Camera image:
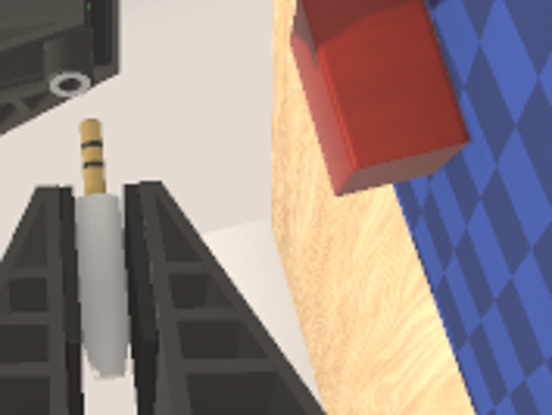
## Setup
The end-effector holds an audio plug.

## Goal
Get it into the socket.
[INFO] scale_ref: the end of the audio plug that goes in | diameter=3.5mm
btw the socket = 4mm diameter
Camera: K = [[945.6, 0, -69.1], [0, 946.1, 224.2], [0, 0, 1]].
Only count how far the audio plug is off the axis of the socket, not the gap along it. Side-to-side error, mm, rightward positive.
3.0 mm
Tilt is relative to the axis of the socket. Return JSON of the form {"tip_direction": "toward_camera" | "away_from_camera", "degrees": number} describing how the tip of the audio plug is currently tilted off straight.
{"tip_direction": "toward_camera", "degrees": 10}
